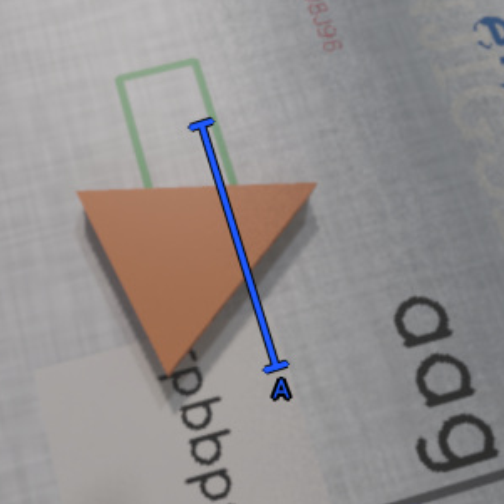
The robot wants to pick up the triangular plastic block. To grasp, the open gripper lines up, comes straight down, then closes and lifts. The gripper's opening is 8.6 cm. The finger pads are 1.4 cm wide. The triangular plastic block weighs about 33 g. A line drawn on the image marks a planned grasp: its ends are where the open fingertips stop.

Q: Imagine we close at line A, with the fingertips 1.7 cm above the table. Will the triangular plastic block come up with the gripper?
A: No
